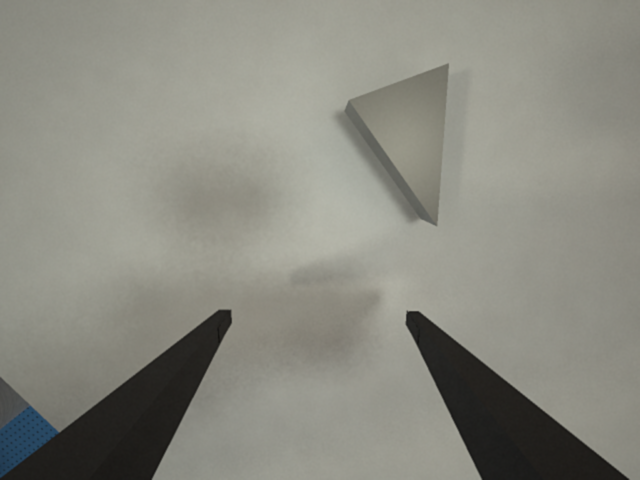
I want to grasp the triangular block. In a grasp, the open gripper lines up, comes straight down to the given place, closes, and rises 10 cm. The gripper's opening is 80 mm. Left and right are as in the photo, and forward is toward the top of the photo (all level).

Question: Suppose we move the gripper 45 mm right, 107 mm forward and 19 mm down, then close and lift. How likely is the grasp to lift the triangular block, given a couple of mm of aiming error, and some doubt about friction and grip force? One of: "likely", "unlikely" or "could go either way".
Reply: could go either way

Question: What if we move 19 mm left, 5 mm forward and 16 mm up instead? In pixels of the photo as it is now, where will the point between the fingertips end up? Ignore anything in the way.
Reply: (270, 322)
